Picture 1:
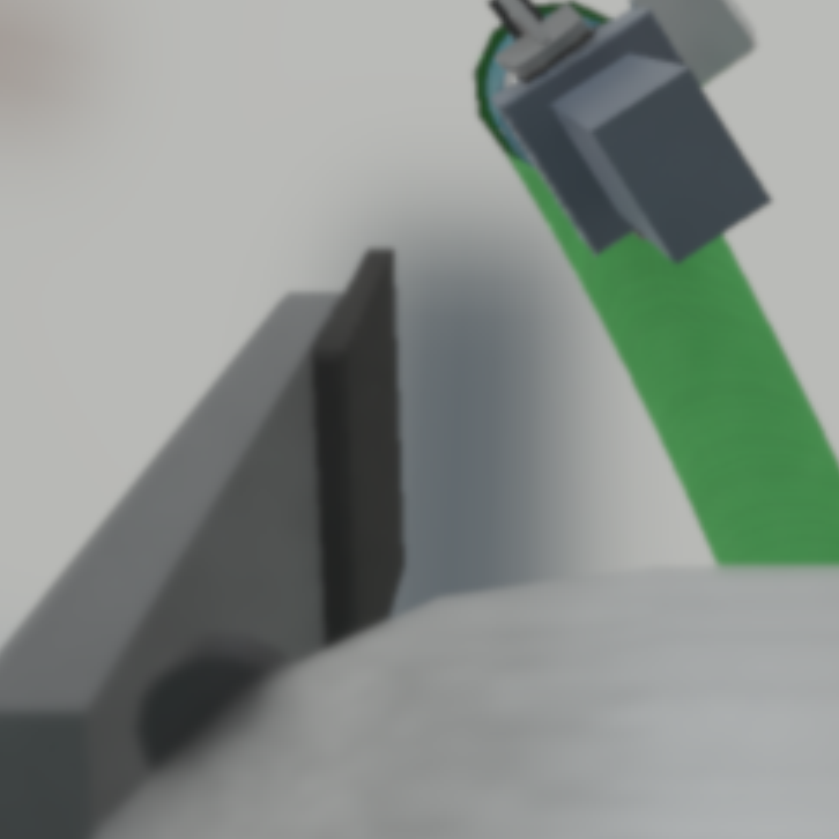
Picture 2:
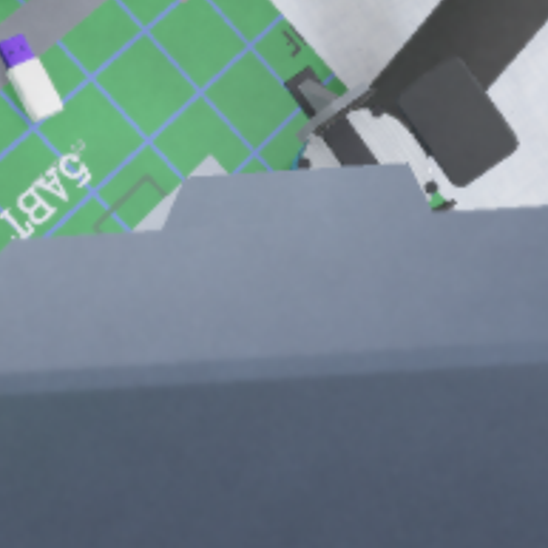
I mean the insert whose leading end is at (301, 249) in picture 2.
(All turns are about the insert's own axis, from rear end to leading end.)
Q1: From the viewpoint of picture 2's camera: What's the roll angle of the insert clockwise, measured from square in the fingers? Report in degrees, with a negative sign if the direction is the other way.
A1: -4
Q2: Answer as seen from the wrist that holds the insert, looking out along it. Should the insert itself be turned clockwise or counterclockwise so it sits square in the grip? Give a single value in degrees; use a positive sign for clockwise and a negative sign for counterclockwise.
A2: 4
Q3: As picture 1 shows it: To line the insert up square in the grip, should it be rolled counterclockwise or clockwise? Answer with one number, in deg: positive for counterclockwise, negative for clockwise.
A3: 4
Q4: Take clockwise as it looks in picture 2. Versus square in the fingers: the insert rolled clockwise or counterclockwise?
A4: counterclockwise
